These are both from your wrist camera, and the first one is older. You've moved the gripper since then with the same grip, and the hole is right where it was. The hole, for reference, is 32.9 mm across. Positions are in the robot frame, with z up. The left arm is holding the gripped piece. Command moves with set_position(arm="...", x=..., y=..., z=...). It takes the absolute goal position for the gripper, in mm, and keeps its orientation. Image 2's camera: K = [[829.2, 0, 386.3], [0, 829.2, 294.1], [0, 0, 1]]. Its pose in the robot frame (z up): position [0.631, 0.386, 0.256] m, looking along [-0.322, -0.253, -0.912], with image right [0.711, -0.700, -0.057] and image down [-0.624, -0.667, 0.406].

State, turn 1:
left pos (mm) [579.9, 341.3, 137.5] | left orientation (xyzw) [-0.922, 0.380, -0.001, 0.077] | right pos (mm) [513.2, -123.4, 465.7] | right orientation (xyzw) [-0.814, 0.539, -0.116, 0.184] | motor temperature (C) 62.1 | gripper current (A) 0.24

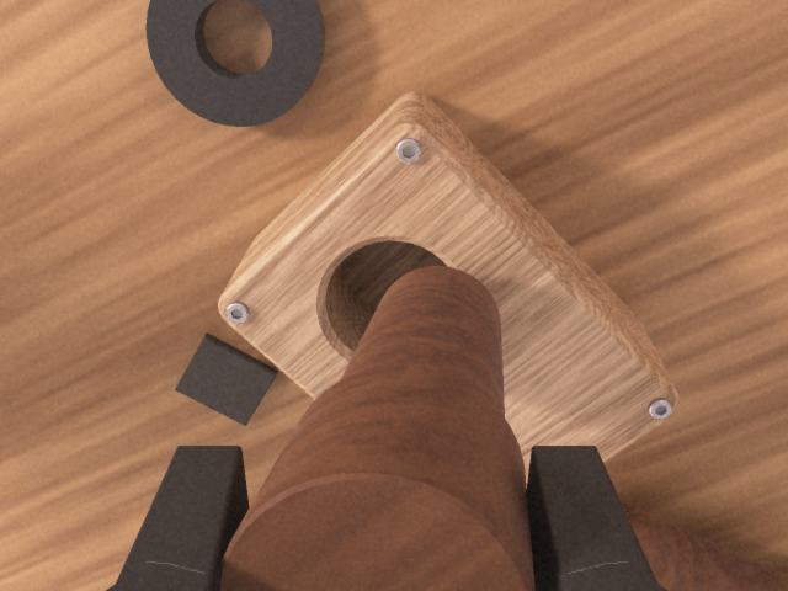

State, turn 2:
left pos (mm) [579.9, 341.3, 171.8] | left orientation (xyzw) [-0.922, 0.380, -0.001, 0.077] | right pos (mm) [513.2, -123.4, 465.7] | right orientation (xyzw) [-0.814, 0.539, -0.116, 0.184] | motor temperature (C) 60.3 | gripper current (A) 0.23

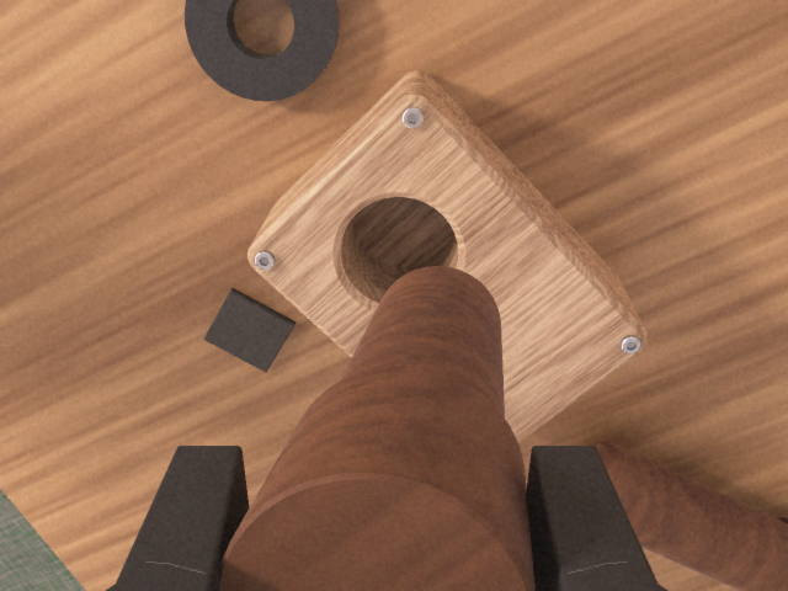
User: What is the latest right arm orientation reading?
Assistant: [-0.814, 0.539, -0.116, 0.184]

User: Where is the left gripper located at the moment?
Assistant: [579.9, 341.3, 171.8]
